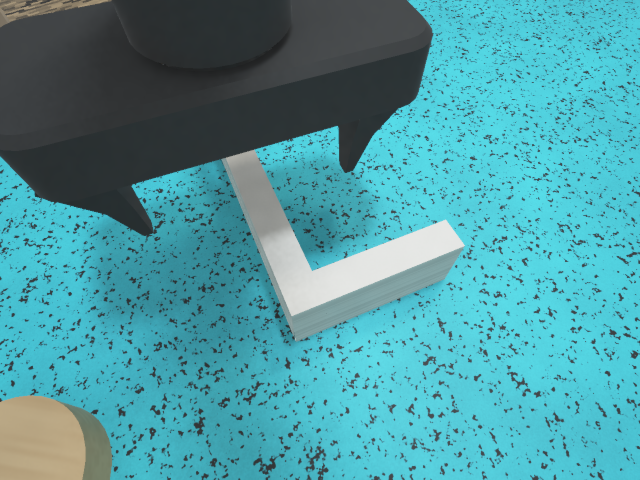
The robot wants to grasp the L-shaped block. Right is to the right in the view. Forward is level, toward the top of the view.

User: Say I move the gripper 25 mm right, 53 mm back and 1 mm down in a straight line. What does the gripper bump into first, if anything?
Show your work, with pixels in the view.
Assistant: Path of the gripper's tip: [252, 196] to [301, 300]
Height above the table: 26 mm to 25 mm
After 45 mm, a finger hits the L-shaped block at [407, 234].
Answer: The L-shaped block
